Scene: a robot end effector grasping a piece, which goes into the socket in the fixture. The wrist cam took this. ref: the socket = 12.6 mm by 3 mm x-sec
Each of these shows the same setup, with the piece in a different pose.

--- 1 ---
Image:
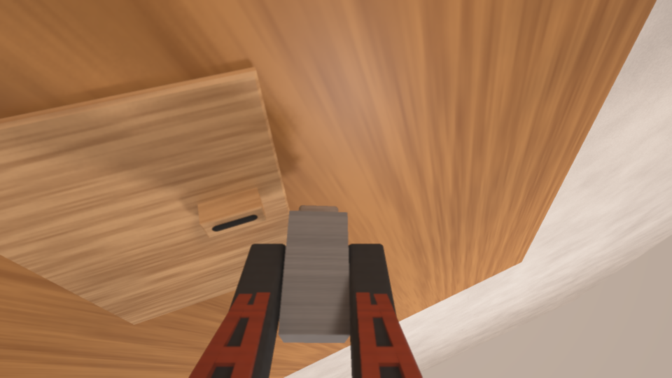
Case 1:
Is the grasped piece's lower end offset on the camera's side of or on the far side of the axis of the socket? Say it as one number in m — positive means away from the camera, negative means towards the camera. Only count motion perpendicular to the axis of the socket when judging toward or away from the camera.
0.0016
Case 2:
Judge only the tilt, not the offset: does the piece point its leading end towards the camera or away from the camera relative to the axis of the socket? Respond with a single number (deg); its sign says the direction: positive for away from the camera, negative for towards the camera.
-6
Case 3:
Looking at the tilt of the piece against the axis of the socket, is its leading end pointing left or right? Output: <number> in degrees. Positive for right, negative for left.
20
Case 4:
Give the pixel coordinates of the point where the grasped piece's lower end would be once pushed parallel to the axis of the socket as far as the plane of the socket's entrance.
[316, 202]

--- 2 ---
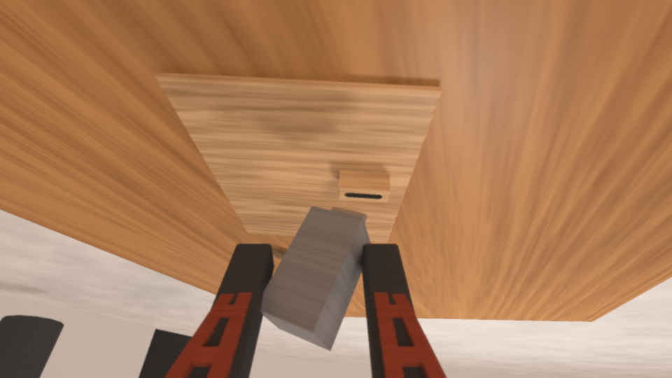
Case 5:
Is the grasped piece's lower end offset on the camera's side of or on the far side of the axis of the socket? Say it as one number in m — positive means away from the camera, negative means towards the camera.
-0.0087
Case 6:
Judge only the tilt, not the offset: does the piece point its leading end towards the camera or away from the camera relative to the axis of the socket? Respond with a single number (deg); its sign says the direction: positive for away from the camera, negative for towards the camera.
4
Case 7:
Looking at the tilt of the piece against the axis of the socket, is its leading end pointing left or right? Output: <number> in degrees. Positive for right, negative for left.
19
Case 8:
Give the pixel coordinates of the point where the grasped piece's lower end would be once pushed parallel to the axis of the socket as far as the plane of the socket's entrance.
[351, 180]

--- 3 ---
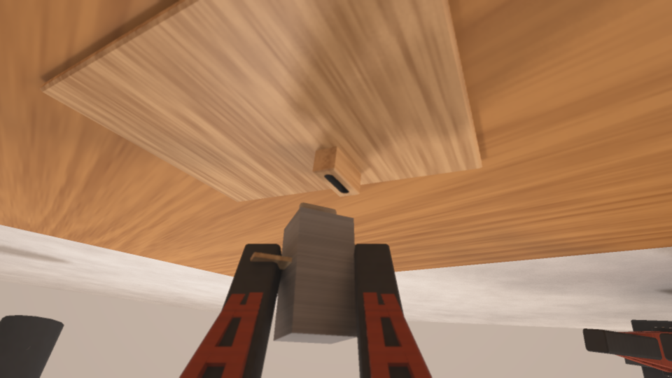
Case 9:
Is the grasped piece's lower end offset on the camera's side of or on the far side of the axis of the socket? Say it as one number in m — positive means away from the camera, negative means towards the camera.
0.0029
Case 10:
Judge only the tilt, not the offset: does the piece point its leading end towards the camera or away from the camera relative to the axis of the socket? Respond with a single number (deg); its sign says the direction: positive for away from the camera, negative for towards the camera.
7
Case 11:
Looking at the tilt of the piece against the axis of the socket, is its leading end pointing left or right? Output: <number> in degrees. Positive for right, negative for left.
-5
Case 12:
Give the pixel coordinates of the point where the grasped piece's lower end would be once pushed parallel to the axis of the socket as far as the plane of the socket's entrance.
[321, 186]

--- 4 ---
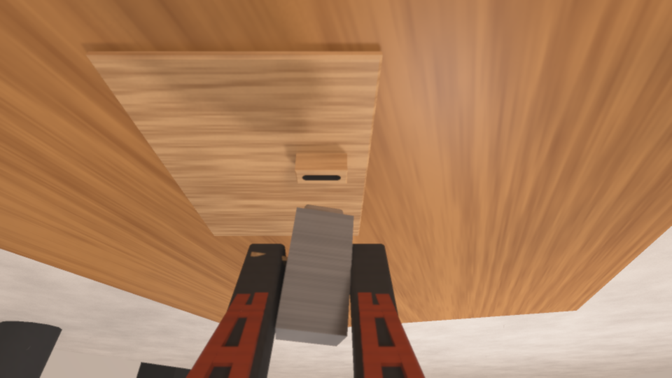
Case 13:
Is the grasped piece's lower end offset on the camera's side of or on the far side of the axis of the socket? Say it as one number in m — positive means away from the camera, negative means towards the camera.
-0.0025
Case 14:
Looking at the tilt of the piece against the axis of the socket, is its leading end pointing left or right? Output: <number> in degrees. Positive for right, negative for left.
5
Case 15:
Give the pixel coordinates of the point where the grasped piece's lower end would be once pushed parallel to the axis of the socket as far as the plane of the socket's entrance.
[325, 173]

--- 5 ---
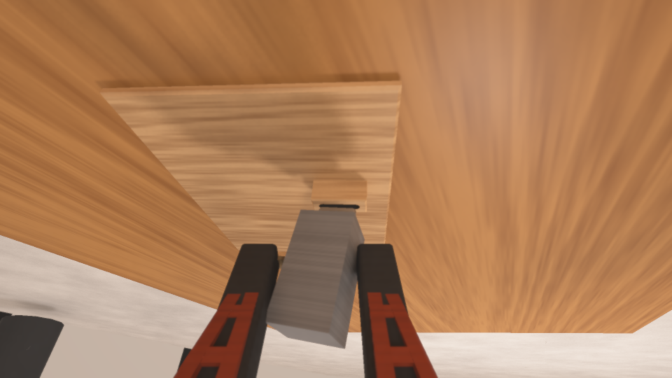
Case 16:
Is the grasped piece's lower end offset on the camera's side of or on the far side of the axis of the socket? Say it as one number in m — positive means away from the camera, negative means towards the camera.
-0.0029
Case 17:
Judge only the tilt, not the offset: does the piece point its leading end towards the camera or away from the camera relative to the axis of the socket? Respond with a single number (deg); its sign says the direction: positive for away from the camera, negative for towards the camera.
2
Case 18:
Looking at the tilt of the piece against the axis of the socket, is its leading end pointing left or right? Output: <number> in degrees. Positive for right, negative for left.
8
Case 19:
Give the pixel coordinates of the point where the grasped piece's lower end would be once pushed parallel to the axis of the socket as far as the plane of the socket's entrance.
[338, 201]

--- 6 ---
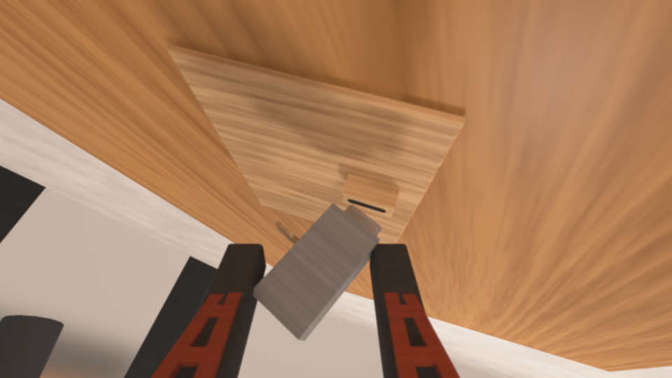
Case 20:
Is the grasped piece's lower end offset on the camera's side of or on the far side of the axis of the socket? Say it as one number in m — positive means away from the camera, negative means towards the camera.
-0.0074
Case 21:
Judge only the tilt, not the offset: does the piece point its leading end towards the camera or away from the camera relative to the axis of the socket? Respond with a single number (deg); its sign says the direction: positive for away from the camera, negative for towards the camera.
1
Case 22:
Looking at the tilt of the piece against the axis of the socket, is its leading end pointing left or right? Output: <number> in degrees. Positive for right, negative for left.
21
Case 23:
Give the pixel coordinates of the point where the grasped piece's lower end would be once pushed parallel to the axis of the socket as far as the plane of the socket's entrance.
[372, 197]

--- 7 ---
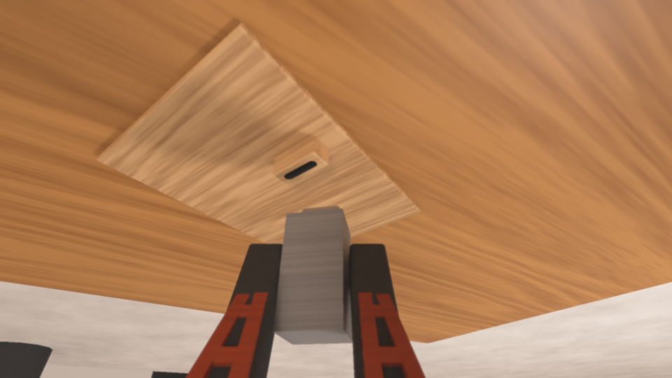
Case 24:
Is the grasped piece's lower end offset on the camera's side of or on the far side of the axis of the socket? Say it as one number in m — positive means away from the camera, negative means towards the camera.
0.0031
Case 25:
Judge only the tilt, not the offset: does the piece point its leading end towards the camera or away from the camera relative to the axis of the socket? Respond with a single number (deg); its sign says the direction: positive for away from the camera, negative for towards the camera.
-1
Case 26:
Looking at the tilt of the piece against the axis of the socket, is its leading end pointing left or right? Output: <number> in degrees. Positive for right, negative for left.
2
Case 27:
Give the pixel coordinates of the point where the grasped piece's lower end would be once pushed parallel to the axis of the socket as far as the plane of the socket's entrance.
[321, 177]
